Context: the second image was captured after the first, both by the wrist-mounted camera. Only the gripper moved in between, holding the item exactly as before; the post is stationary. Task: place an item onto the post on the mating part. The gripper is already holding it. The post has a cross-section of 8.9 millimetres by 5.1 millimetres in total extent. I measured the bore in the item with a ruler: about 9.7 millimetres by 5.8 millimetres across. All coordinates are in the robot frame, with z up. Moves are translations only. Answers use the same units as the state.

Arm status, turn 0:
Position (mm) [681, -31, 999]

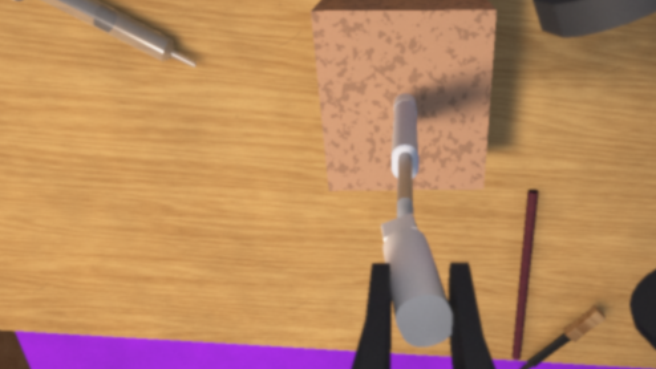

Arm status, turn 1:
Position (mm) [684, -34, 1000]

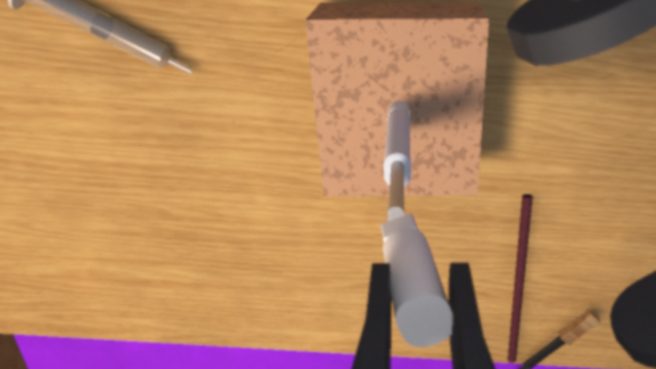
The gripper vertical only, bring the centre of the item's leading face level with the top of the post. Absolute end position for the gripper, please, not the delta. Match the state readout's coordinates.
[684, -34, 988]

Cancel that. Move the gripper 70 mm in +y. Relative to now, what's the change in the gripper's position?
[0, 70, 0]
